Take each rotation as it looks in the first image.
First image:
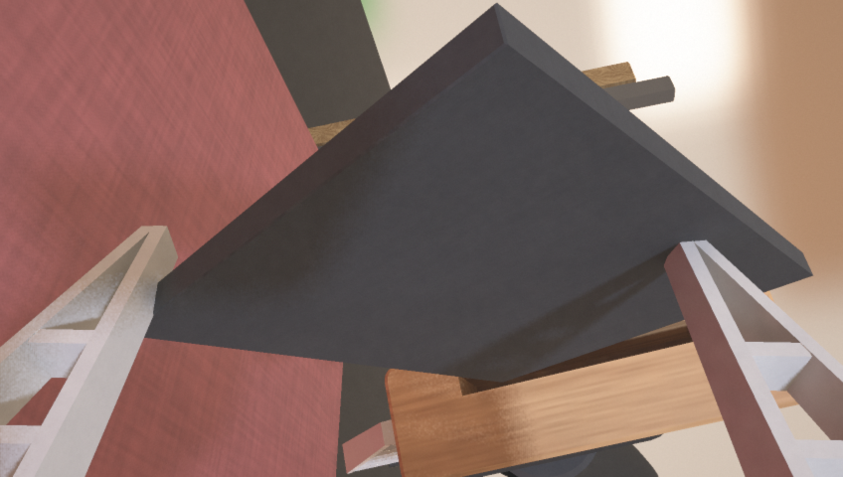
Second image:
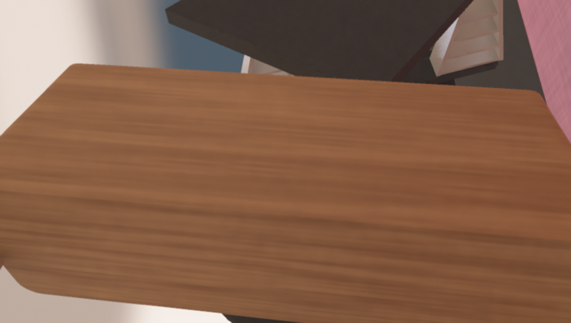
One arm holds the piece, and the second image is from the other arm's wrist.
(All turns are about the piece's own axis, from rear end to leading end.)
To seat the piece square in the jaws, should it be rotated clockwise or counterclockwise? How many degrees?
clockwise, 12°
